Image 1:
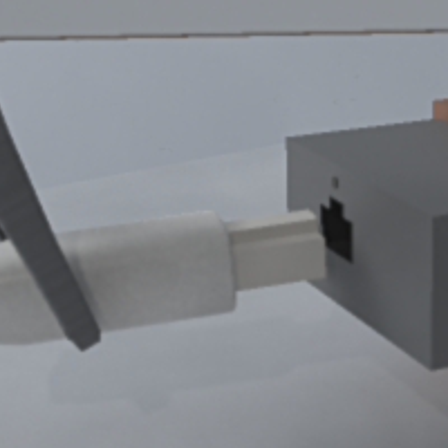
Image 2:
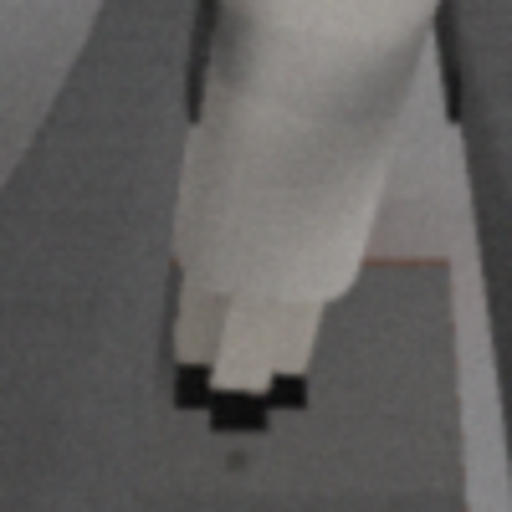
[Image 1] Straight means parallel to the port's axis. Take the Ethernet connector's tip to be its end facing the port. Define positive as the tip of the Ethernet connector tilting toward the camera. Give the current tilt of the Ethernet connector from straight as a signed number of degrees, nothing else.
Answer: 11
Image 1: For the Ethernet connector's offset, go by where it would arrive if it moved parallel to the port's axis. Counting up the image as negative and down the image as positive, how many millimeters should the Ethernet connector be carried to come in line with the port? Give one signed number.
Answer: -2 mm
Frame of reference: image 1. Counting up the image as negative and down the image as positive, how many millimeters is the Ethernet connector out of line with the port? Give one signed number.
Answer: +2 mm
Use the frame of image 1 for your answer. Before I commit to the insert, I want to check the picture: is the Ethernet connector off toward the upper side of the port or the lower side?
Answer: It's off toward the lower side in the picture.
